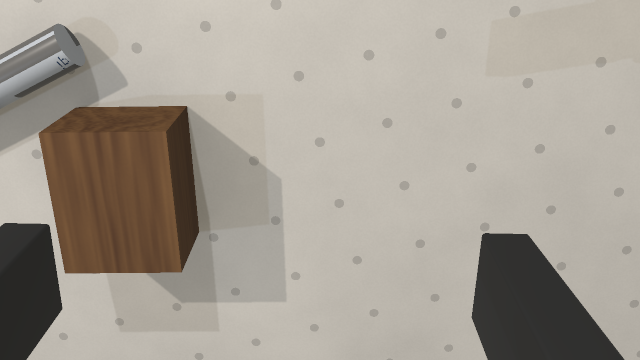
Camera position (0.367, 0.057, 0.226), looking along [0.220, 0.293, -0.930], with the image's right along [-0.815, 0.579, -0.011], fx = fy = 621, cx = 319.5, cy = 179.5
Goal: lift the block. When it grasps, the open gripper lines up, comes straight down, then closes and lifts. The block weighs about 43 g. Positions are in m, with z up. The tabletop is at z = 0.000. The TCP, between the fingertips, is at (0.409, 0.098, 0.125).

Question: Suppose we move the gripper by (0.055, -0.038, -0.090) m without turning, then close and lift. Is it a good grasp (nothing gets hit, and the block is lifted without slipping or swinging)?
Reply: No.
